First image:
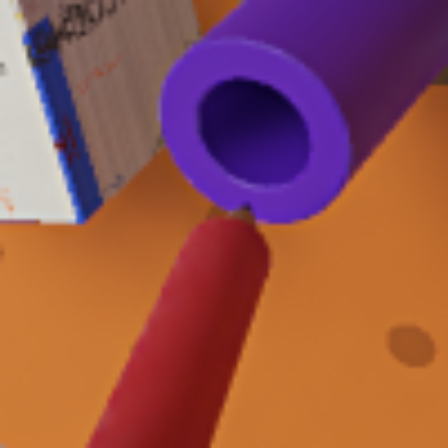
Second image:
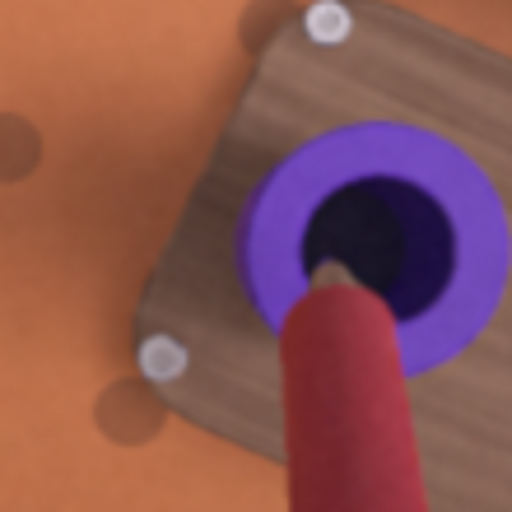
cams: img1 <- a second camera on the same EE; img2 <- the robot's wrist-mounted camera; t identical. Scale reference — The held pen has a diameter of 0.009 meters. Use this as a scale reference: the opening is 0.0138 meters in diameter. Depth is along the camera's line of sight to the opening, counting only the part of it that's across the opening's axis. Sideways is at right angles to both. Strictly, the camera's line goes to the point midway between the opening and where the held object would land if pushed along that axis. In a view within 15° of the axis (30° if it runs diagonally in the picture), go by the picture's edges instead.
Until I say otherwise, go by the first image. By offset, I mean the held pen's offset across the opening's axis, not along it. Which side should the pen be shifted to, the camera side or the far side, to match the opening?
The camera side, 0.7 mm.

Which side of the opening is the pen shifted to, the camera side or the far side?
The far side, 0.7 mm.

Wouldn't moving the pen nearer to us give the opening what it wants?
Yes

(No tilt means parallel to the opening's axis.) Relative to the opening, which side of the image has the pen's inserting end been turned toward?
Left

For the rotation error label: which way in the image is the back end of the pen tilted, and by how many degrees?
Right, 6.5°

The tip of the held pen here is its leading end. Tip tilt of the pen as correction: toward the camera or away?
As correction, the tip should be tilted 20.9° toward the camera.

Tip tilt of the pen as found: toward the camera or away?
As found, the tip is tilted 20.9° away from the camera.

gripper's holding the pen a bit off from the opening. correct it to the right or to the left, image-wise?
to the left

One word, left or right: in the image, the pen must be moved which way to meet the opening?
left
